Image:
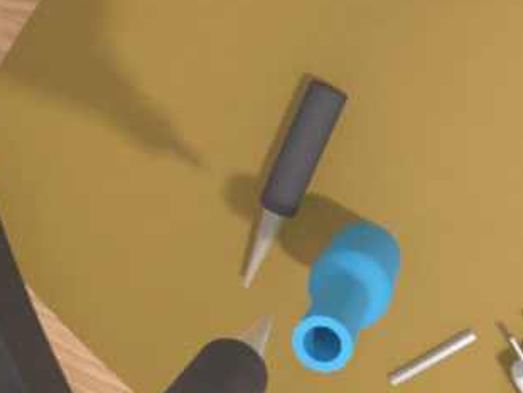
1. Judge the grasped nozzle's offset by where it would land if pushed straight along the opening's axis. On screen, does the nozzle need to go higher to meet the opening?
No
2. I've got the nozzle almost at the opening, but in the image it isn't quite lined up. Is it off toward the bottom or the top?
top
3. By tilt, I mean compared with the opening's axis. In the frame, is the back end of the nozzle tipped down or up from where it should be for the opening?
up
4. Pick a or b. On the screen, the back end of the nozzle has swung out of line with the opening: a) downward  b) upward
b
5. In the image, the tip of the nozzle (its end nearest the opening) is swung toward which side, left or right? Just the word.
left
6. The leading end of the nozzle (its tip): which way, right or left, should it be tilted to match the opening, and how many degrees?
Right, 3°
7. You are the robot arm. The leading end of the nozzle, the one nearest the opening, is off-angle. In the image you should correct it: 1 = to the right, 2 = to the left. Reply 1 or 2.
1
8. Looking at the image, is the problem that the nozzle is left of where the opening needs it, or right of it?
It's left of it.
